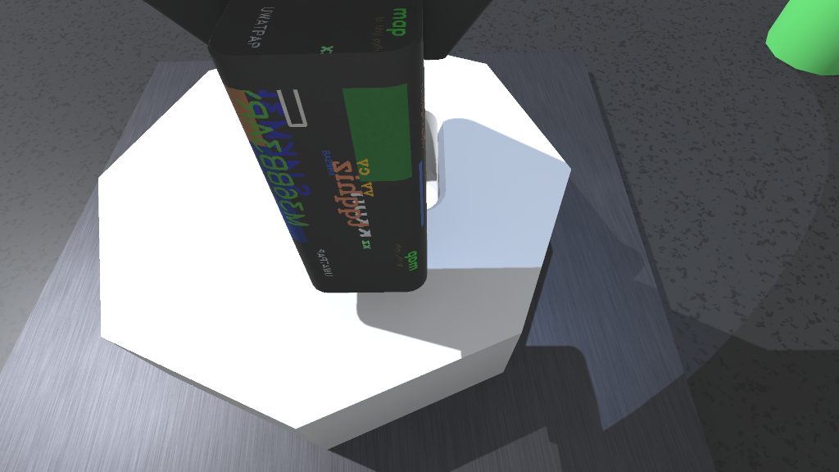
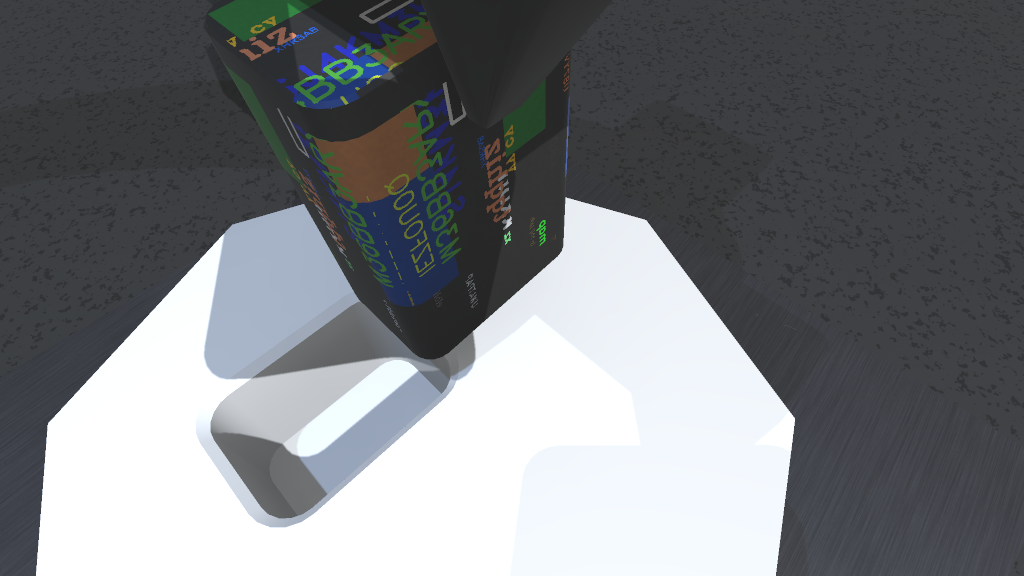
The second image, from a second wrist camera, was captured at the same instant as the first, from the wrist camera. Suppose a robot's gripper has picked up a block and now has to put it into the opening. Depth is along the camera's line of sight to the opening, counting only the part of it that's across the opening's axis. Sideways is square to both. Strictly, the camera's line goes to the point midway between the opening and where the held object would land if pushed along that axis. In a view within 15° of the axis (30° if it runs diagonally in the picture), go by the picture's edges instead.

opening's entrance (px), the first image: [389, 152]
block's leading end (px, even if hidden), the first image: [373, 224]
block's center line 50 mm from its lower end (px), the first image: [341, 50]
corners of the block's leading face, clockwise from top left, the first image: [330, 169], [424, 168], [425, 291], [310, 292]
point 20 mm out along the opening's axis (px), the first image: [383, 104]
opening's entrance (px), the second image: [331, 391]
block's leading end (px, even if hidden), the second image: [460, 265]
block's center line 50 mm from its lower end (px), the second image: [413, 65]
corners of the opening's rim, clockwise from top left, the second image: [193, 413], [372, 284], [463, 370], [276, 533]
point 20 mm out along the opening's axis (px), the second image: [299, 346]
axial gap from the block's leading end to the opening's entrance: 11.5 mm
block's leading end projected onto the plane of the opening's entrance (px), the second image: [465, 294]
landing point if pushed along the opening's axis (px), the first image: [377, 246]
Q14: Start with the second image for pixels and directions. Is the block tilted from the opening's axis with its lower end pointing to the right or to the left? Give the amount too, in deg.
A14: right, 3°
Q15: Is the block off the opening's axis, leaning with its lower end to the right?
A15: yes
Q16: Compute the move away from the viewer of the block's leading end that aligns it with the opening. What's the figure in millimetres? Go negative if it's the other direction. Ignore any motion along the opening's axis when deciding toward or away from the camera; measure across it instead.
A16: -11.7
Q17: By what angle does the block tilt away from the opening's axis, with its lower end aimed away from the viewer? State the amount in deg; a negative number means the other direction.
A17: +1
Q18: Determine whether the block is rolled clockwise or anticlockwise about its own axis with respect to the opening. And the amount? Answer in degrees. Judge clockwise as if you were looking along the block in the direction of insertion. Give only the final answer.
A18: 0°
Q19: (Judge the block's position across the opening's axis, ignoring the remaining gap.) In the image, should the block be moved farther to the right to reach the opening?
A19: No
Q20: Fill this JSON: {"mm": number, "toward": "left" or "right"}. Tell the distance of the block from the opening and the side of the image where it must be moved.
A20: {"mm": 35.3, "toward": "left"}
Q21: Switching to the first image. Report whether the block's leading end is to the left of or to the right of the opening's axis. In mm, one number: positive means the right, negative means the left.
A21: -7.9
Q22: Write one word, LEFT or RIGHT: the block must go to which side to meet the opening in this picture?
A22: RIGHT
